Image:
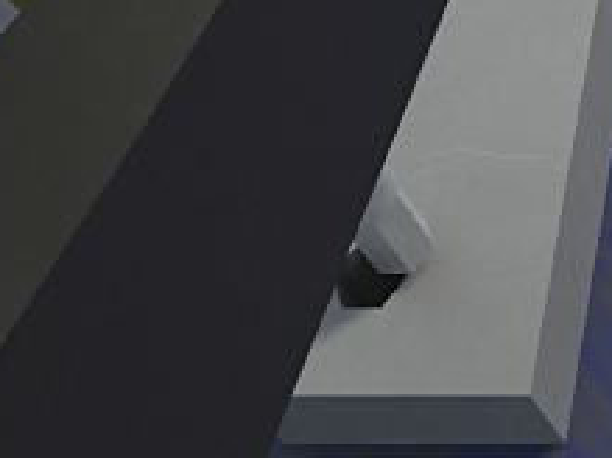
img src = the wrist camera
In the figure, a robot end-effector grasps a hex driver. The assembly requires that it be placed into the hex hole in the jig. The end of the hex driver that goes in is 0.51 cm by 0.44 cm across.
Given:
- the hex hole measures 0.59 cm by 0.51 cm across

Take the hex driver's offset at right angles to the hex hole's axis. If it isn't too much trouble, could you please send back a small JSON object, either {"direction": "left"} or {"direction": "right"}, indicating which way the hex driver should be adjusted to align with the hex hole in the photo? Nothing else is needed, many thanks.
{"direction": "left"}
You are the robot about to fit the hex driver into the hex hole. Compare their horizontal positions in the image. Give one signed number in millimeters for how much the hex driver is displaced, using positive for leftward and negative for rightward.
-2.7 mm
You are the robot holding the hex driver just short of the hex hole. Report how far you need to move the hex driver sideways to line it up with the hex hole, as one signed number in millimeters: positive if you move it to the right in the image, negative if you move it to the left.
-2.7 mm
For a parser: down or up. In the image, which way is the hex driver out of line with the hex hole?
up
